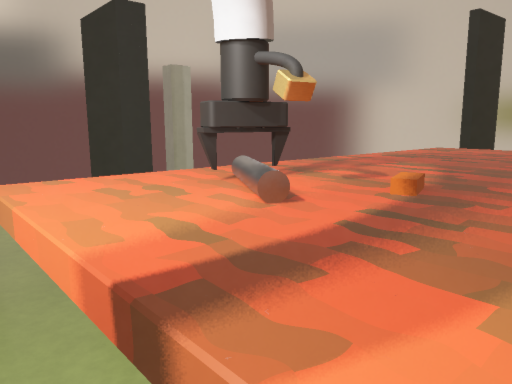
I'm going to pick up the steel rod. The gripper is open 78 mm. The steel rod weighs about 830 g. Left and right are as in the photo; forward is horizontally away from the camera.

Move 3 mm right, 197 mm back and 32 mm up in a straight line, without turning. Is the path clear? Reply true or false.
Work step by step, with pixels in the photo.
Path of the gripper's tip: (245, 167) to (242, 153)
Height above the table: 13 mm to 45 mm
Nothing is in the way.
Answer: true
